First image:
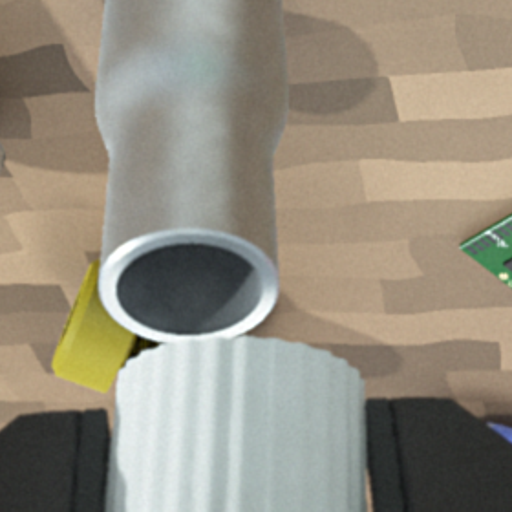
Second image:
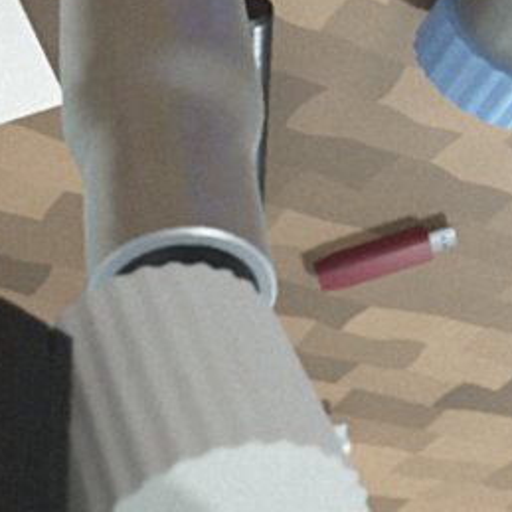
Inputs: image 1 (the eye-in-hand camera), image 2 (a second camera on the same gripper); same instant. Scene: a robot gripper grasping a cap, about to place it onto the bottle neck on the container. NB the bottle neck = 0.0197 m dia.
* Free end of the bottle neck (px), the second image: (182, 299)
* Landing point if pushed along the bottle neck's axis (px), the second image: (146, 274)
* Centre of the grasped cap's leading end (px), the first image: (241, 386)
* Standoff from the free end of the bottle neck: 12.3 mm
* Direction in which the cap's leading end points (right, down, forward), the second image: [-0.30, -0.48, 0.83]
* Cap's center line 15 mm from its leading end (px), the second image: (199, 492)
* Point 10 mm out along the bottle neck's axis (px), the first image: (188, 368)
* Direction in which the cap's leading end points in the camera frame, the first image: [0.01, -0.81, 0.59]
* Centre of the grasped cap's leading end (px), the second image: (153, 370)
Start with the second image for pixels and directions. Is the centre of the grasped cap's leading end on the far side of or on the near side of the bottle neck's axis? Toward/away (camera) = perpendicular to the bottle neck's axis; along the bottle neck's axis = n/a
Near side
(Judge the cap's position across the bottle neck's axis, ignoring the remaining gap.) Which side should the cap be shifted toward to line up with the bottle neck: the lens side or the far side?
the far side
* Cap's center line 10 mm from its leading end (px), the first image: (237, 485)
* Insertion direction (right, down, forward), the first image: [-0.06, -0.66, 0.75]
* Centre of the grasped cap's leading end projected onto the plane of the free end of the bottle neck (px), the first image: (239, 290)
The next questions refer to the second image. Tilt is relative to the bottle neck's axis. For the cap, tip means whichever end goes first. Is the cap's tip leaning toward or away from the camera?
It's leaning away from the camera.
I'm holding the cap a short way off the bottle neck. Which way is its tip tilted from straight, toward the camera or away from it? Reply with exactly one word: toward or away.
away
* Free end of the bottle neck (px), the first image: (189, 291)
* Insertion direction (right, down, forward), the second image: [-0.10, -0.59, 0.80]
